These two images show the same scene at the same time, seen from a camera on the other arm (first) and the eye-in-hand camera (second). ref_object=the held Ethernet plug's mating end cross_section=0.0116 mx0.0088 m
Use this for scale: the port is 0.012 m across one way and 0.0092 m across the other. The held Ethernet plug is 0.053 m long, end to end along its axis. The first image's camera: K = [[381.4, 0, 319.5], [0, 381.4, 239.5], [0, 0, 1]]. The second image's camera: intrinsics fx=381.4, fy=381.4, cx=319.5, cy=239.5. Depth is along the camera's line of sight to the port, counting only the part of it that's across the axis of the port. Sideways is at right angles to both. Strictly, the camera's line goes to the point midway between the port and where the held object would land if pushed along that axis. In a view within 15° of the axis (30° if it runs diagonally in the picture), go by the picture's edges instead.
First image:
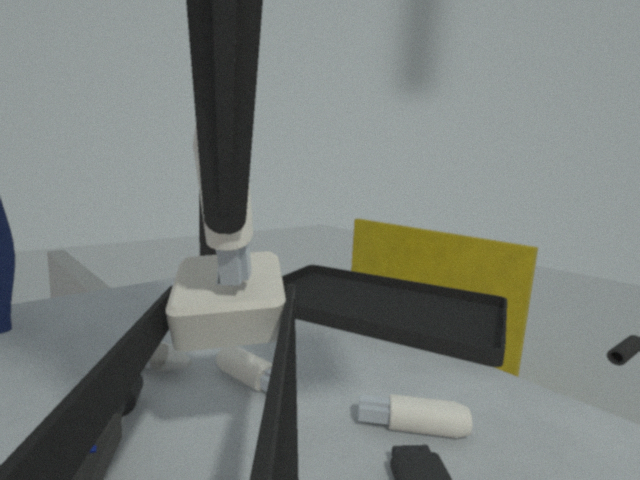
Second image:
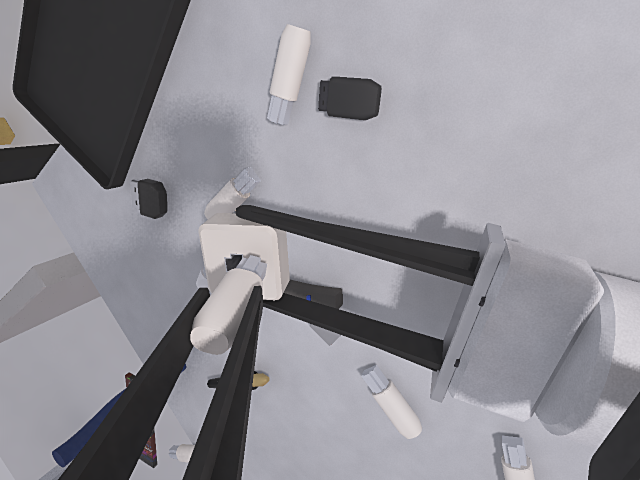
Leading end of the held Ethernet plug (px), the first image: [234, 275]
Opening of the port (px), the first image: [227, 274]
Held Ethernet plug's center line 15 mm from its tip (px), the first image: [230, 238]
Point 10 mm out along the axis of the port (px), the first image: [225, 251]
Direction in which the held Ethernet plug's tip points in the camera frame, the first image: [-0.02, 0.87, 0.49]
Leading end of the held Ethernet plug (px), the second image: [254, 266]
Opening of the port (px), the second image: [237, 265]
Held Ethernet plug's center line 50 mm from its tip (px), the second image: [212, 335]
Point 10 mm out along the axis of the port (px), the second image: [229, 275]
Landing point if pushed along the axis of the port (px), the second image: [258, 260]
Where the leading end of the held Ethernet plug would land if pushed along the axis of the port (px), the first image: [236, 290]
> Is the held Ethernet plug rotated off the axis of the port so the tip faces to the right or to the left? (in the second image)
Left
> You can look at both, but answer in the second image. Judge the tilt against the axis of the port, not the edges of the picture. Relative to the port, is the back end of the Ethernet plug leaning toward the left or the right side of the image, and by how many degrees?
Toward the right side, 2 degrees
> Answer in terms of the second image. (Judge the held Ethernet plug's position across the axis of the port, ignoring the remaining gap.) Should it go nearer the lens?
No
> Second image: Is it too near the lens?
Yes
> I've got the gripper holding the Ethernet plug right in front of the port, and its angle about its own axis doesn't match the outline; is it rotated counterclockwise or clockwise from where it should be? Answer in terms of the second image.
It's rotated 14° clockwise from where it should be.
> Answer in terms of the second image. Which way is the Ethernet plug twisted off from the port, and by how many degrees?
Clockwise, 14°
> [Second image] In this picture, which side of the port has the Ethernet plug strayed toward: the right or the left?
It has strayed toward the right.
